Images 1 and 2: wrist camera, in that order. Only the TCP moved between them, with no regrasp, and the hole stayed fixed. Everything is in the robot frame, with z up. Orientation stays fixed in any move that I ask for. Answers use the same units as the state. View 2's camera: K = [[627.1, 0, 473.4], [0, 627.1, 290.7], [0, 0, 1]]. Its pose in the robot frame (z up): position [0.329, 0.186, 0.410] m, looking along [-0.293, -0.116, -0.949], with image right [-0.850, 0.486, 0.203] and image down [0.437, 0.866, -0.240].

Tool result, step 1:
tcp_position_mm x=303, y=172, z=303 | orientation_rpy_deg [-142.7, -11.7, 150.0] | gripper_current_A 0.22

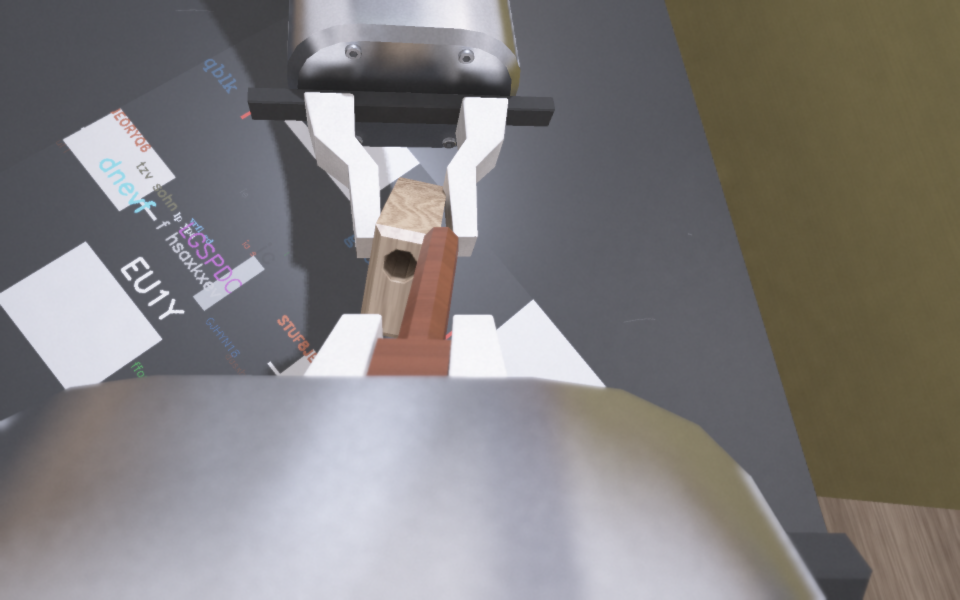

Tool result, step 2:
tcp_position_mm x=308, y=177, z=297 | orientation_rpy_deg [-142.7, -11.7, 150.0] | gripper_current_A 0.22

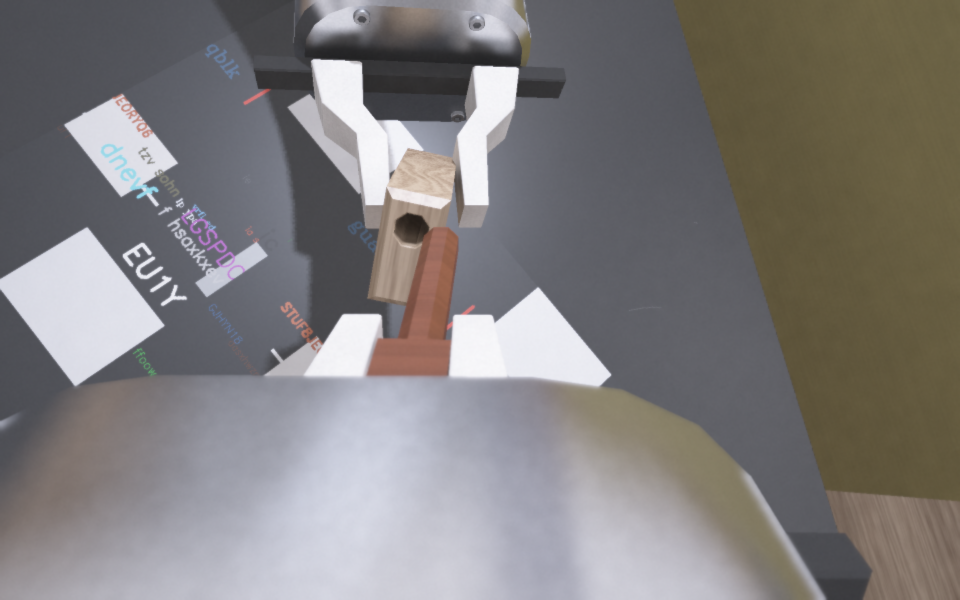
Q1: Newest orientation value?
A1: [-142.7, -11.7, 150.0]
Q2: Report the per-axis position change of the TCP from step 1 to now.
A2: x=5, y=5, z=-6
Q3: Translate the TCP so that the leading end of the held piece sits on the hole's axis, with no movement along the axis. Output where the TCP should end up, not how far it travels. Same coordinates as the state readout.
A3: x=315, y=173, z=295
